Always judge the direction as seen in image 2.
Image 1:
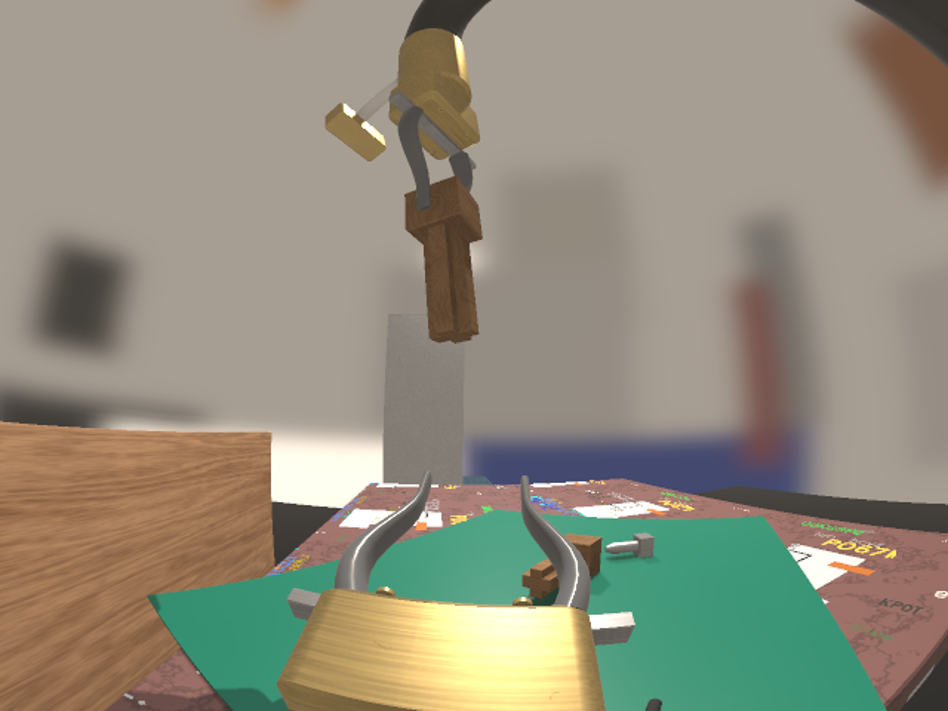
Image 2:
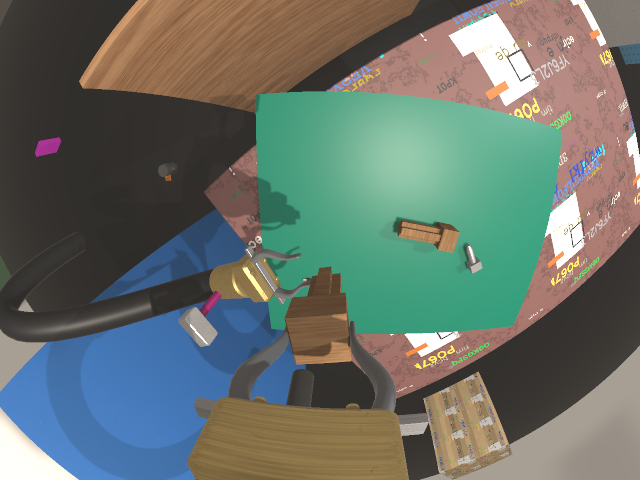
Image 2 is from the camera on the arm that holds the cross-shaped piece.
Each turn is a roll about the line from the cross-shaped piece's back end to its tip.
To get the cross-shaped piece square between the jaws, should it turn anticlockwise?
no
